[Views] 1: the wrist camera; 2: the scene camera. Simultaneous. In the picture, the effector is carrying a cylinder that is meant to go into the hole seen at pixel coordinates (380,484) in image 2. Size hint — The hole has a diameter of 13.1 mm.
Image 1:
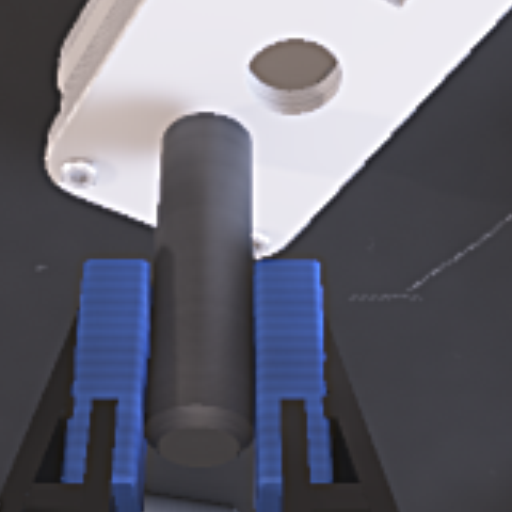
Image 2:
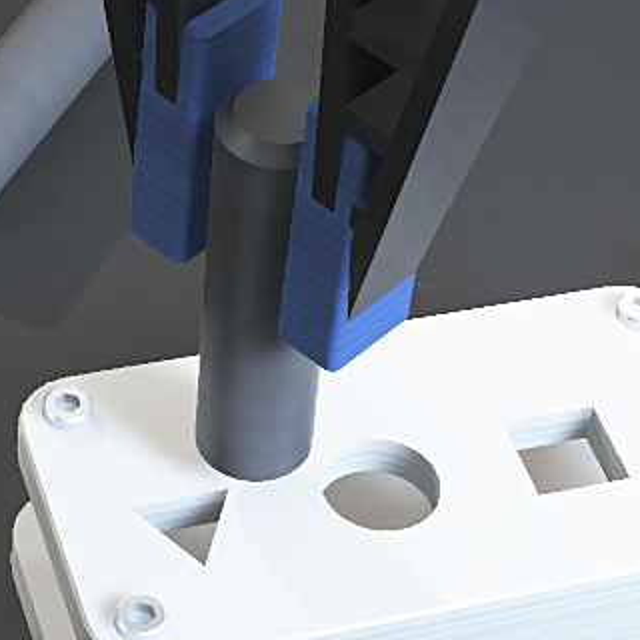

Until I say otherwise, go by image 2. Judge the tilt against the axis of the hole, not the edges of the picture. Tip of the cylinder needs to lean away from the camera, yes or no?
No

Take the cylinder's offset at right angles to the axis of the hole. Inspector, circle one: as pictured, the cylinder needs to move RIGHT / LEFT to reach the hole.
Right

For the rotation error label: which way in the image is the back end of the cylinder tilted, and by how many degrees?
Left, 2°
